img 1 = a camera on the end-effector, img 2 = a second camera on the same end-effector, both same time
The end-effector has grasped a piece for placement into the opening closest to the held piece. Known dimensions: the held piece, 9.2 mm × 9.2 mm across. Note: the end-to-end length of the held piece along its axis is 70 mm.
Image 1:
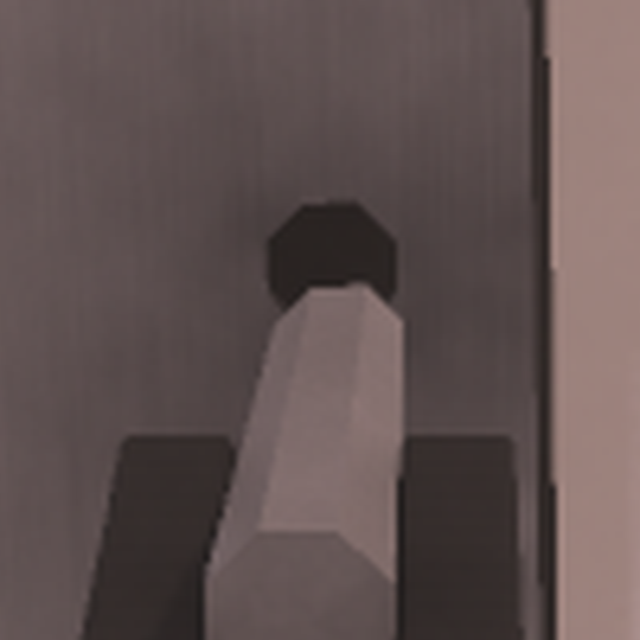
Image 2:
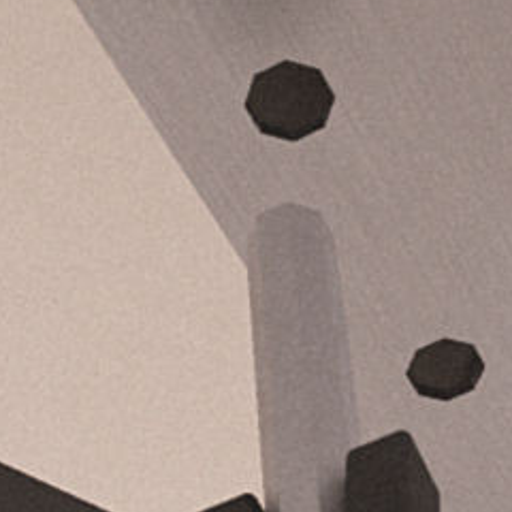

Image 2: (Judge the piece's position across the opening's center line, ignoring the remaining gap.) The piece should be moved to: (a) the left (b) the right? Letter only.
b
